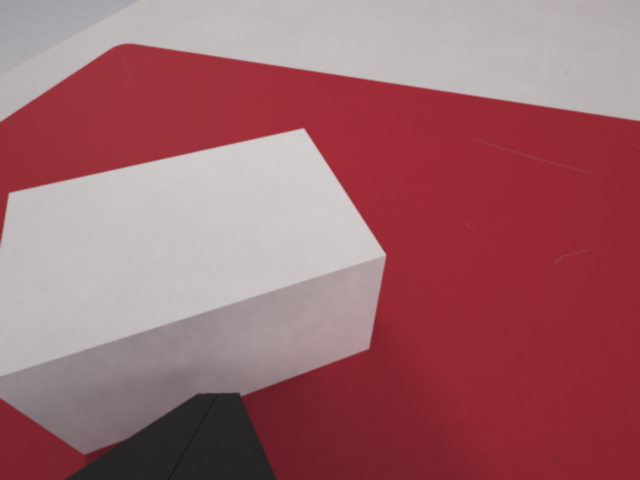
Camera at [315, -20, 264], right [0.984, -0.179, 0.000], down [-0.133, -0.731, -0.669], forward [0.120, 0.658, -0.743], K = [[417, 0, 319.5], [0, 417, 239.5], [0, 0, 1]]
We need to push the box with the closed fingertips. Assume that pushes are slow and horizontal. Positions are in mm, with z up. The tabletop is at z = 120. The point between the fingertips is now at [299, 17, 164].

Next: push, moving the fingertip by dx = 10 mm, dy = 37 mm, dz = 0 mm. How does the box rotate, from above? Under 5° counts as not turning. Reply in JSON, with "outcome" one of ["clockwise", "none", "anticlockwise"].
{"outcome": "anticlockwise"}

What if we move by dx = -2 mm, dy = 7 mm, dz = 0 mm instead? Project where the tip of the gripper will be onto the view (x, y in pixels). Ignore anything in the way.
[211, 389]

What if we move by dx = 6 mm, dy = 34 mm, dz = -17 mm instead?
[248, 326]

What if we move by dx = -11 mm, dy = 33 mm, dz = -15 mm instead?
[192, 332]

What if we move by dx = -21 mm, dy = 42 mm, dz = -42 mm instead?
[179, 353]

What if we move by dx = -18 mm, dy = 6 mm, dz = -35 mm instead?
[182, 449]

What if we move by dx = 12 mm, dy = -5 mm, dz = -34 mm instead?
[284, 471]
